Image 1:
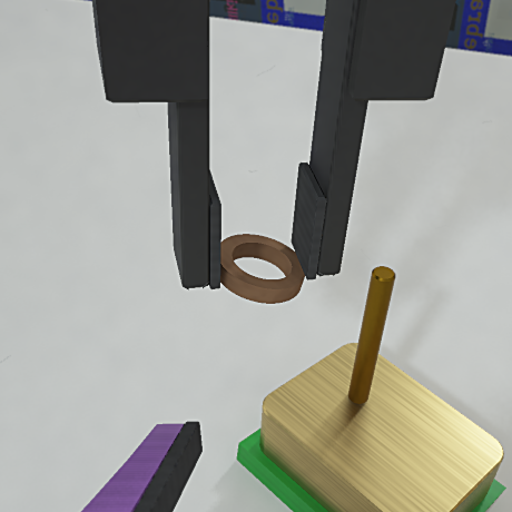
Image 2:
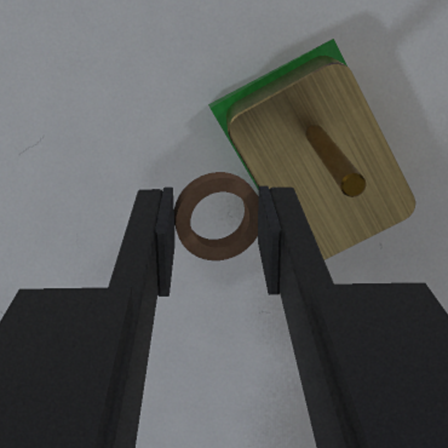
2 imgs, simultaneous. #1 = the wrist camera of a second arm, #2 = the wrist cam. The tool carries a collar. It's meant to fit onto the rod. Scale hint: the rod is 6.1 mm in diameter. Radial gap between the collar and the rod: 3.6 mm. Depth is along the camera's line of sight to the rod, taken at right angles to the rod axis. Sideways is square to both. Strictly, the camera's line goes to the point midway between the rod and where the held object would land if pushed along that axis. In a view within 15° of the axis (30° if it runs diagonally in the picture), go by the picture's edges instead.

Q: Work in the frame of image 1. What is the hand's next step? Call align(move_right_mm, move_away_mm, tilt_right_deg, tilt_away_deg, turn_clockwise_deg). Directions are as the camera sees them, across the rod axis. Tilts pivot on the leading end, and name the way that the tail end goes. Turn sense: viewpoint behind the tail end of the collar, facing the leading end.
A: align(29.1, 15.4, -11, -4, 0)
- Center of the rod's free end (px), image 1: (384, 272)
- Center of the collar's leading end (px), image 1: (257, 275)
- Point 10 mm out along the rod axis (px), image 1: (391, 239)
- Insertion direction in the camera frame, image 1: [-0.15, 0.73, 0.67]
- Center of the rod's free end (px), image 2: (353, 186)
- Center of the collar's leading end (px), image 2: (216, 212)
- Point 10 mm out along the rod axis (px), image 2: (366, 202)
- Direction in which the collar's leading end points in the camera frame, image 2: [-0.20, -0.28, 0.94]
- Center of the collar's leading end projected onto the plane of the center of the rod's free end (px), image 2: (215, 202)
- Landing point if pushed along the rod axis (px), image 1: (256, 295)
